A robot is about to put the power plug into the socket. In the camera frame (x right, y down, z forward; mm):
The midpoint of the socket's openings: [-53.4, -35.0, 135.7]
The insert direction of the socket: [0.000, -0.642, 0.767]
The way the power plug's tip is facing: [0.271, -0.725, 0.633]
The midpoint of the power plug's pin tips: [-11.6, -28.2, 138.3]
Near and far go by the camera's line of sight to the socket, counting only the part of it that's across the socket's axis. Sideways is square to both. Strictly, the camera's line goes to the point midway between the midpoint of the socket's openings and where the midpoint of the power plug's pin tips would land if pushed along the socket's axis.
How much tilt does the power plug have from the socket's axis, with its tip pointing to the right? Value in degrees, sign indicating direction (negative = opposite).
10
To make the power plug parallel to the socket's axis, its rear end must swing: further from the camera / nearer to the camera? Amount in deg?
nearer, 15°
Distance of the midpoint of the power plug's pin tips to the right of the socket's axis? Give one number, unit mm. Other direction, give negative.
40.3
